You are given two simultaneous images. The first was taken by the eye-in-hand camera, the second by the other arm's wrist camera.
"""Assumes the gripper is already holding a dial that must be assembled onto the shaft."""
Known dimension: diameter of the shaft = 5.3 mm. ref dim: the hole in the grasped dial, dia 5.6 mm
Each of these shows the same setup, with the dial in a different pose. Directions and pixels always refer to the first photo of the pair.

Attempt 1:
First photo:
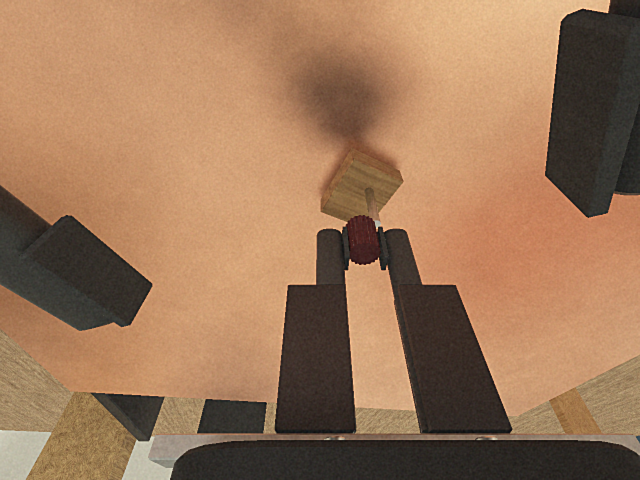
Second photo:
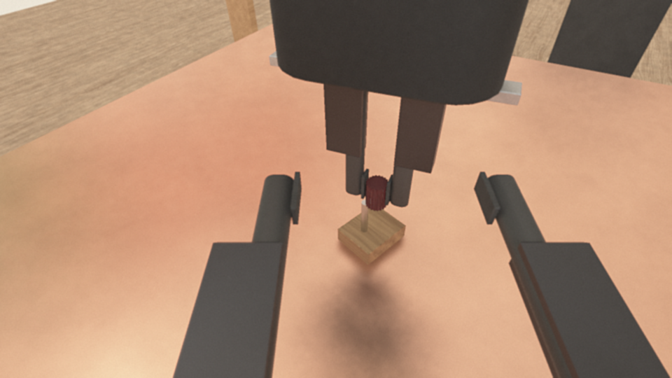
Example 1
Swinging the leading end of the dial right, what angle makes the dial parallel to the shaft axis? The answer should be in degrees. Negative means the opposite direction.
0

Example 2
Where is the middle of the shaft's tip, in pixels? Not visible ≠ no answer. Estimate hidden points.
(375, 224)

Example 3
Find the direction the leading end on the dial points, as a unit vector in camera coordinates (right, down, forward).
[0.00, -0.69, 0.73]

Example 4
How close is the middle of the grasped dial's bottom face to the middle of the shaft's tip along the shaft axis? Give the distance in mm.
3.0 mm

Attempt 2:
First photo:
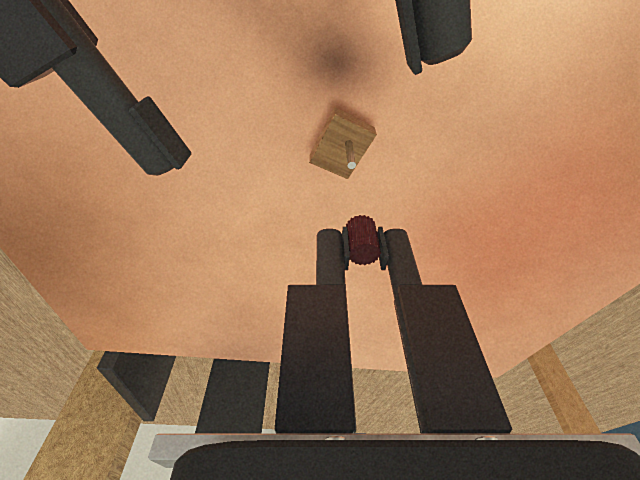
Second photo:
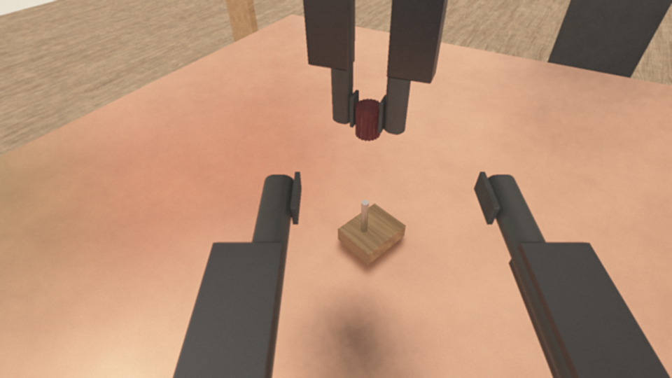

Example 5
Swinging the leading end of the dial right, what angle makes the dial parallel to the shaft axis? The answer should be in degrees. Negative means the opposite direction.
0

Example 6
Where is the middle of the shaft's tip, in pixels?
(351, 165)

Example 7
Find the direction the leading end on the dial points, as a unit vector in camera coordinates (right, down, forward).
[0.00, -0.71, 0.71]

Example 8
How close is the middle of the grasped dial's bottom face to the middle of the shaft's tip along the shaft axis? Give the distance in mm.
57.9 mm

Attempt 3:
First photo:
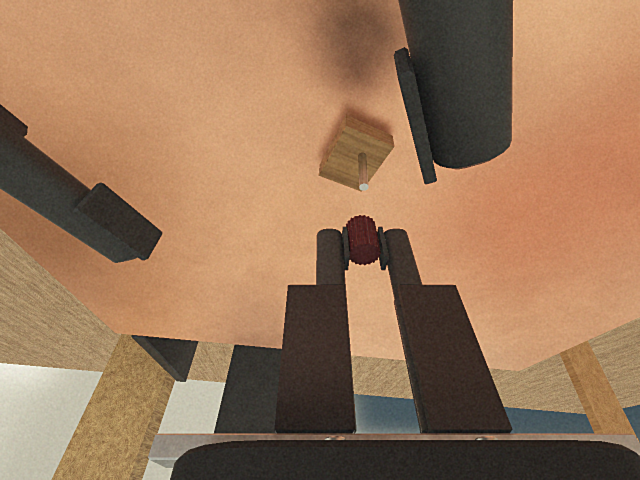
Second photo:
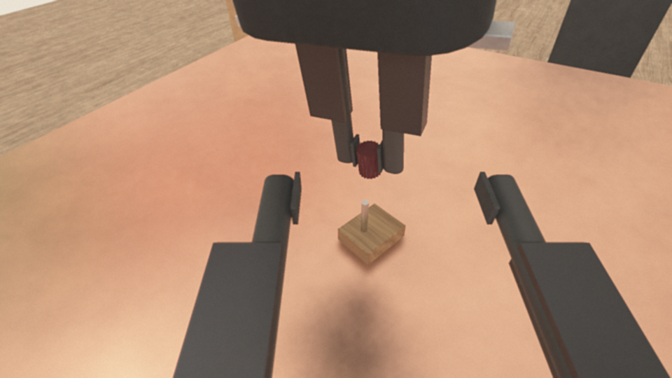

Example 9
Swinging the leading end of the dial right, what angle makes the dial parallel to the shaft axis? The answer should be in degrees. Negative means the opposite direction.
4

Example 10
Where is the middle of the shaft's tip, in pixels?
(363, 187)

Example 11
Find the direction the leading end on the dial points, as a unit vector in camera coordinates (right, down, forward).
[0.00, -0.71, 0.71]

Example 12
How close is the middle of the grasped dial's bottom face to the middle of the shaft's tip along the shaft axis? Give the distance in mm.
30.3 mm

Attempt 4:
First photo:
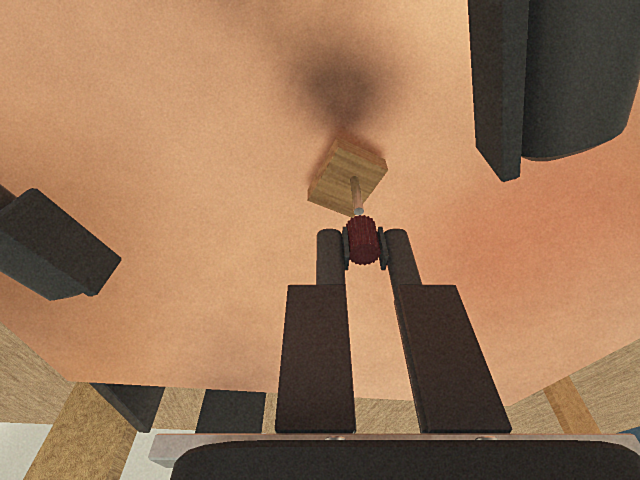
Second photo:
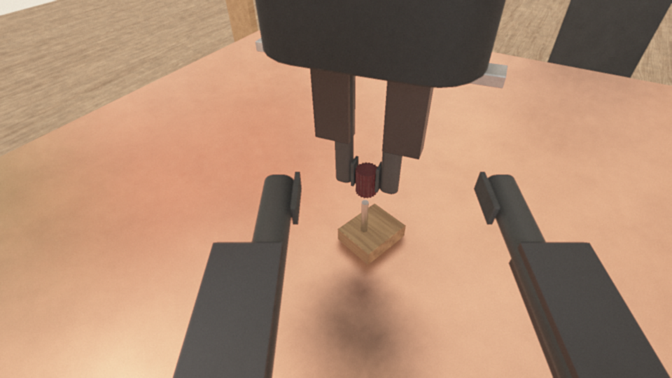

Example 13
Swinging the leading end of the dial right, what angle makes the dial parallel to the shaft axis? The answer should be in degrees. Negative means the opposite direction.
0

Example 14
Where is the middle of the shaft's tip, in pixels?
(358, 211)

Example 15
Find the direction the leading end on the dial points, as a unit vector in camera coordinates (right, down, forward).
[0.00, -0.71, 0.71]

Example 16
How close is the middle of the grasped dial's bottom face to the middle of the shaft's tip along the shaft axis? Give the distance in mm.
9.6 mm

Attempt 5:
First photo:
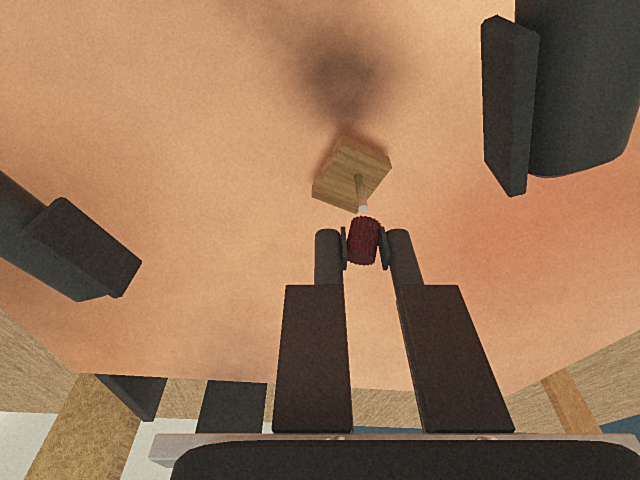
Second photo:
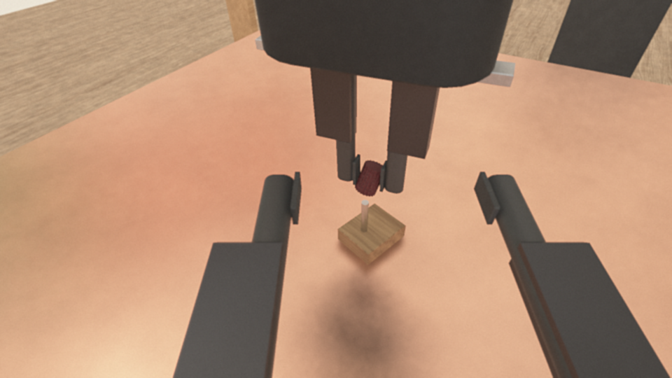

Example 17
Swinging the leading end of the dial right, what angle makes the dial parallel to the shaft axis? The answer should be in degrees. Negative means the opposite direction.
-17

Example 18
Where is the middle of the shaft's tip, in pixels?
(363, 209)

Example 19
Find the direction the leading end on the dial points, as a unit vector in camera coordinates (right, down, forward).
[0.24, -0.87, 0.42]

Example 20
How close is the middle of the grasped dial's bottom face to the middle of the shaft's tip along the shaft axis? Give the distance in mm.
12.8 mm

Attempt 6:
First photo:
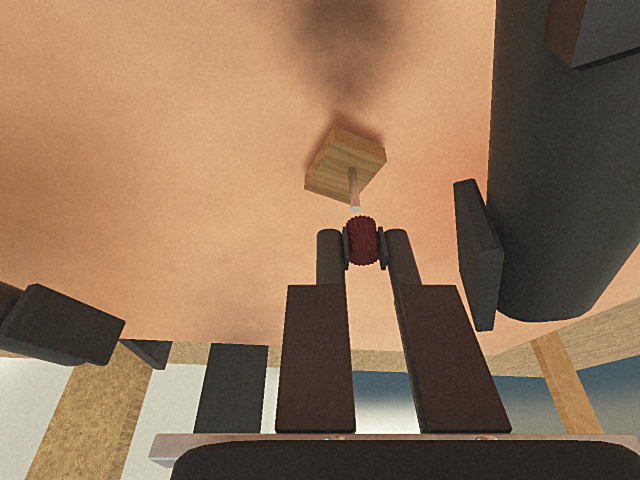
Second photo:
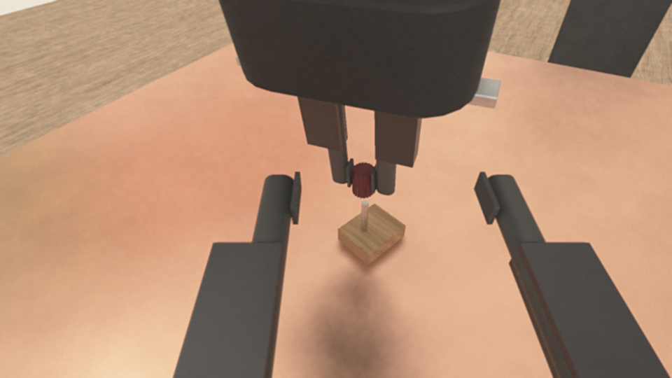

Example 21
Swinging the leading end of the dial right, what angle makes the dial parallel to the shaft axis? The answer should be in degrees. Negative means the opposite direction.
0

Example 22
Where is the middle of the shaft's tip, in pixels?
(355, 209)

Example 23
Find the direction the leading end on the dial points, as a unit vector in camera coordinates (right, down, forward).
[0.00, -0.82, 0.57]

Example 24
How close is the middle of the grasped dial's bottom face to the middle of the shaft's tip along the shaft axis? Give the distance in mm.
10.3 mm
